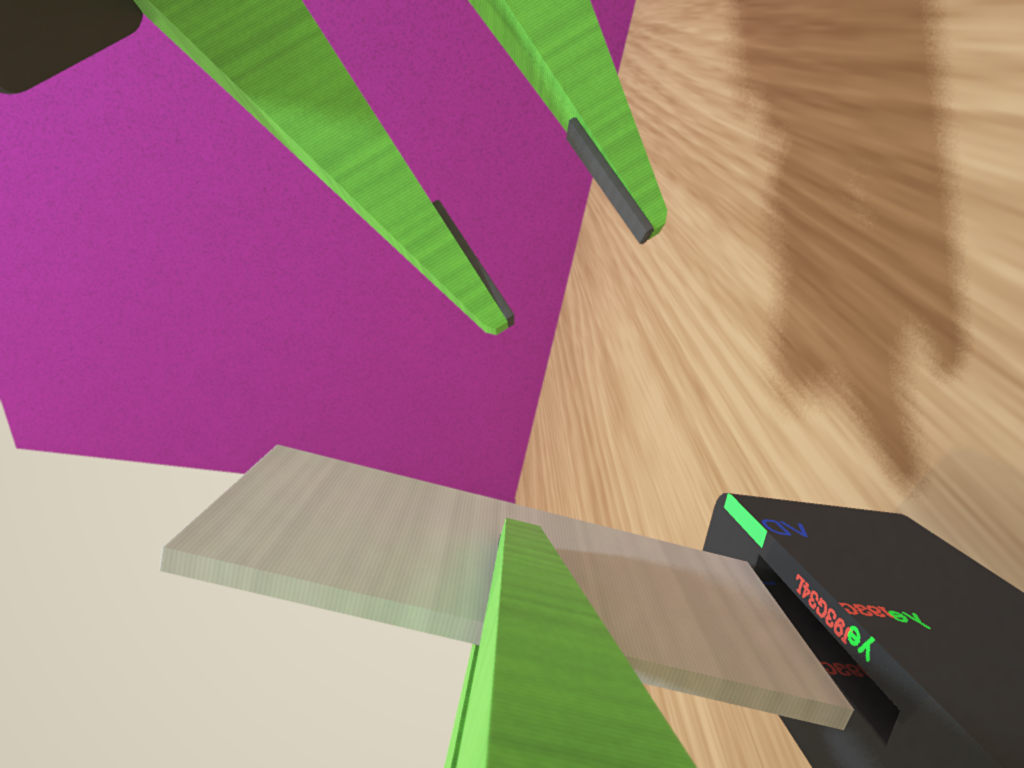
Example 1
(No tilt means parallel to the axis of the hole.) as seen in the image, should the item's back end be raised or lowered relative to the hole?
it should be lowered.
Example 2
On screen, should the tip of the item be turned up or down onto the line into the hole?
up
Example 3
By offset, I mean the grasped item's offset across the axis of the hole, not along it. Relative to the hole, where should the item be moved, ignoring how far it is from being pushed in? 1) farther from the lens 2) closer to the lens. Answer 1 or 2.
1
